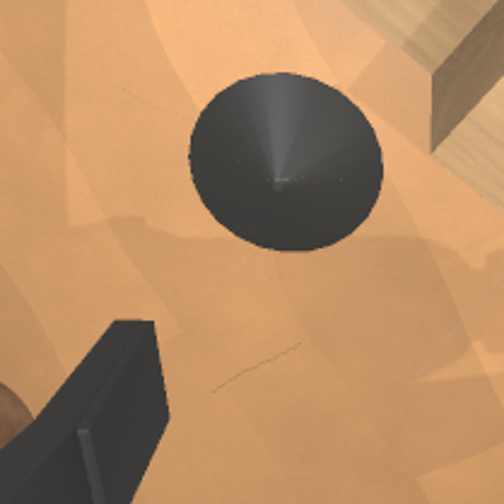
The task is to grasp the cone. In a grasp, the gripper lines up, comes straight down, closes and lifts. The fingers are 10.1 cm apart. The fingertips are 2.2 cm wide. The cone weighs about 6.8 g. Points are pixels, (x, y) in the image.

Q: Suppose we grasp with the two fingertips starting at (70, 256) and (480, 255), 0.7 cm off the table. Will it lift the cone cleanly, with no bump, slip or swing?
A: No.
